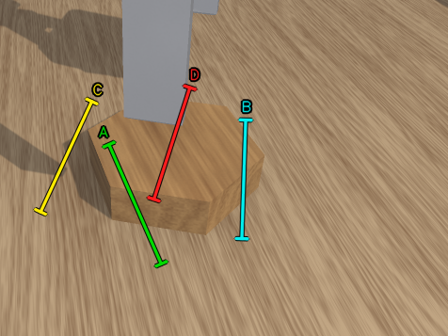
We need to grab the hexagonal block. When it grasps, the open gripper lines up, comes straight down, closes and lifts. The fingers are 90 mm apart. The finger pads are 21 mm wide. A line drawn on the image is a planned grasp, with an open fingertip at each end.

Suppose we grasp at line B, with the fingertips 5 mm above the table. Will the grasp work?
No
